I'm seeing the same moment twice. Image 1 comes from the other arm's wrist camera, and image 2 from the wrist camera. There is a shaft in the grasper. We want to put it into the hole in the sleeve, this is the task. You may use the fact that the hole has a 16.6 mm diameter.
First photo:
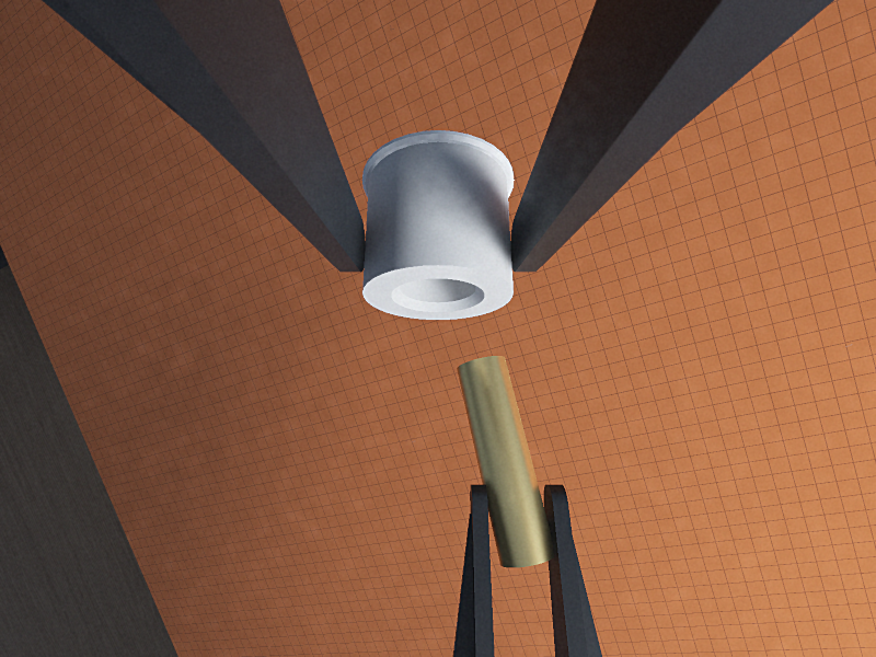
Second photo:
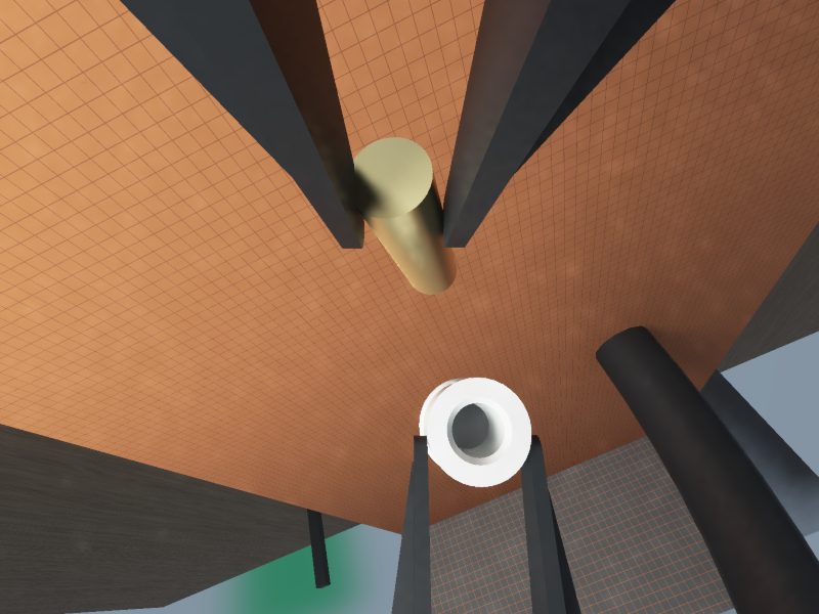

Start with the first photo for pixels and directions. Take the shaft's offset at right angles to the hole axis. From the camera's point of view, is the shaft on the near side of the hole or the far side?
The far side.
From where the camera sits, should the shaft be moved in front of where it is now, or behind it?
in front
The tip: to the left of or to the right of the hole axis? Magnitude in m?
0.0109 m right
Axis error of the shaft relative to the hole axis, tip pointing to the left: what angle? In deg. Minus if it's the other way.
+12
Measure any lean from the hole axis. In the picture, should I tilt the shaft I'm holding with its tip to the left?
No
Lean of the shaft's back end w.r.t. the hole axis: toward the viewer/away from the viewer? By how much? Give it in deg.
1° toward
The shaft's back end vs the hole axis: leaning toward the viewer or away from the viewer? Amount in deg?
1° toward
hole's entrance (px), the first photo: (437, 297)
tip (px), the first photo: (480, 363)
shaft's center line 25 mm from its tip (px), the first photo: (499, 439)
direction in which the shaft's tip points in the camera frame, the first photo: [-0.20, -0.93, 0.31]
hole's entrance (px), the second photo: (479, 430)
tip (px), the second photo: (431, 270)
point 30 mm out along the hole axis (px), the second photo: (503, 440)
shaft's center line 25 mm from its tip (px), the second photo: (419, 243)
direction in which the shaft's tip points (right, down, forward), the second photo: [0.19, 0.20, 0.96]
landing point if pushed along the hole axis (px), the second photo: (431, 274)
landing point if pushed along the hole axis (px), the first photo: (480, 351)
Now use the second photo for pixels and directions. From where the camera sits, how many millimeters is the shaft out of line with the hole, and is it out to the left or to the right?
14.3 mm, to the left
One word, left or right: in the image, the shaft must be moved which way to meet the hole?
right
